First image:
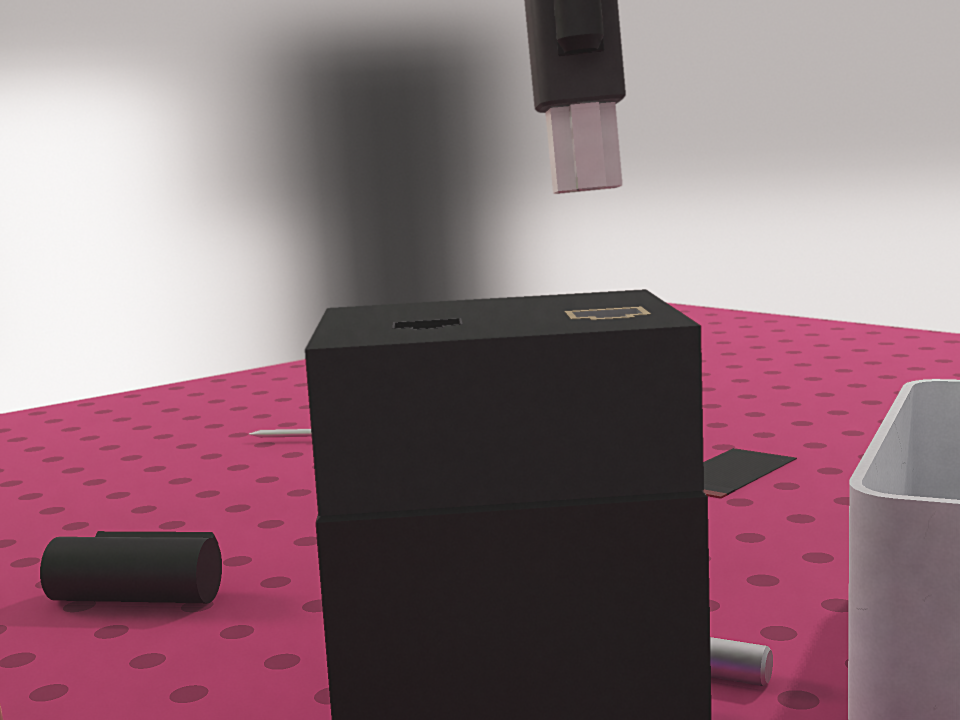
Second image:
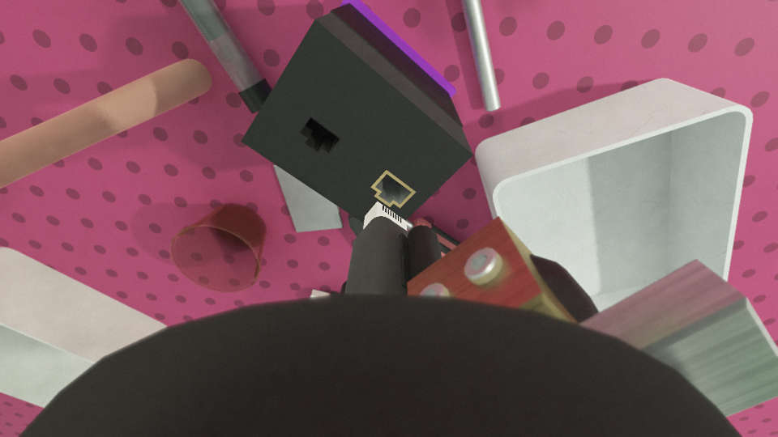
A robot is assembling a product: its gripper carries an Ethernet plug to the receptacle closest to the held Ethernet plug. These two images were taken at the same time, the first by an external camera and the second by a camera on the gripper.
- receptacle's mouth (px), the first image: (607, 312)
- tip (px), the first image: (587, 190)
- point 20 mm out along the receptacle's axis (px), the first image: (603, 202)
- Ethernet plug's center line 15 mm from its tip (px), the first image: (579, 105)
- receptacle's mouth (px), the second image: (393, 189)
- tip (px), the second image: (385, 218)
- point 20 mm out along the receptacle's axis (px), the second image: (392, 219)
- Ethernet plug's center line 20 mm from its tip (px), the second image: (384, 252)
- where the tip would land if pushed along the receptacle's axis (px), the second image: (387, 185)
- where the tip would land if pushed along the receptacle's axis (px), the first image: (591, 313)
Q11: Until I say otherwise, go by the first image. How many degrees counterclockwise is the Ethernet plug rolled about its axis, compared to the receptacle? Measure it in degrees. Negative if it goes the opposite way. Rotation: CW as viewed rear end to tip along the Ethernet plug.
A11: +1.5
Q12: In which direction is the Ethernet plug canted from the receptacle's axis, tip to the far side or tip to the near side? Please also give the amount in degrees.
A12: 5.0° to the near side
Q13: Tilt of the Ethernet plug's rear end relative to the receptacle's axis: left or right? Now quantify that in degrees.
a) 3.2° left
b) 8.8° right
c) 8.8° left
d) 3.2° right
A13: a
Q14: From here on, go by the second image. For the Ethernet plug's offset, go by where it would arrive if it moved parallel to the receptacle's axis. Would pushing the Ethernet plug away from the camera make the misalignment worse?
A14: No
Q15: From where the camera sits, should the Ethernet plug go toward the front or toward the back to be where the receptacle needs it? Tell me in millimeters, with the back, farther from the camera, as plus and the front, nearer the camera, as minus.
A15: +2 mm
